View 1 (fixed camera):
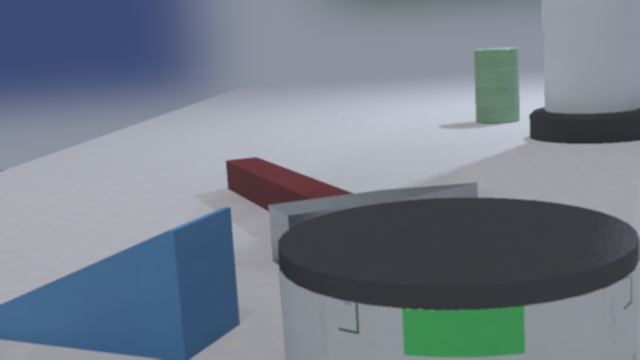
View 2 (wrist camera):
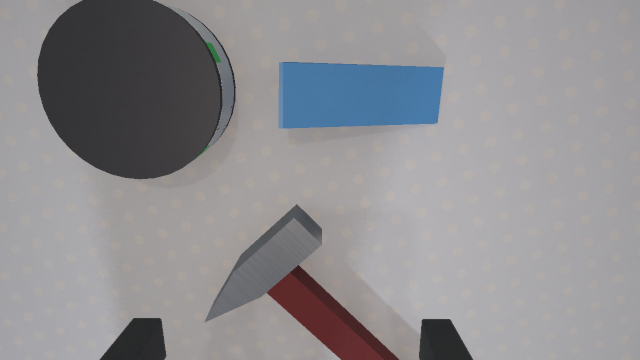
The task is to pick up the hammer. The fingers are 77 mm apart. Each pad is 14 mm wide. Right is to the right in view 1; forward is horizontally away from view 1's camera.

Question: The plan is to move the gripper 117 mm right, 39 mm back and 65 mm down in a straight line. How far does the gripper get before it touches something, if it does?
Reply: All the way
